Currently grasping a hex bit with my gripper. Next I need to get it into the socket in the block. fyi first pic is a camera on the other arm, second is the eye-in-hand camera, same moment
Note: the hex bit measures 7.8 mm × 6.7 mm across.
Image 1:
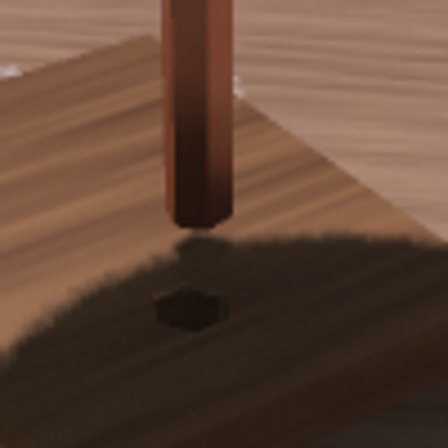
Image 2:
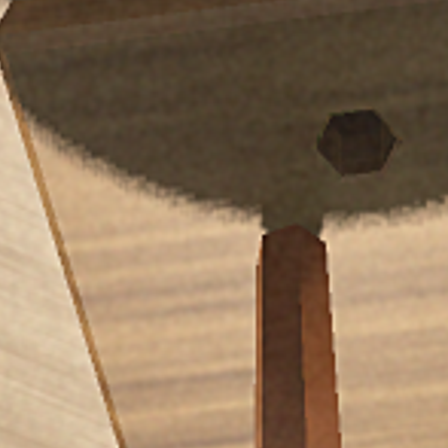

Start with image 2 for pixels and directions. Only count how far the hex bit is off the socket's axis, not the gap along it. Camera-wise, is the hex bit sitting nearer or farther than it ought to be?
farther
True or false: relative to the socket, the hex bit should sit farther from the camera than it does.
False
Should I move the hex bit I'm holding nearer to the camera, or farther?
I should move it nearer.
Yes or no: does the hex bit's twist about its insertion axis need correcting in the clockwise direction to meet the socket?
Yes
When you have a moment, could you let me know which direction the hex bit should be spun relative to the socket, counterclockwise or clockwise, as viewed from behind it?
Clockwise
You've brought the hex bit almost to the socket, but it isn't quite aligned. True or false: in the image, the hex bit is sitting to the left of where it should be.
True
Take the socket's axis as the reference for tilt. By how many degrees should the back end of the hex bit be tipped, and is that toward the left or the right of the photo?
3°, toward the left.
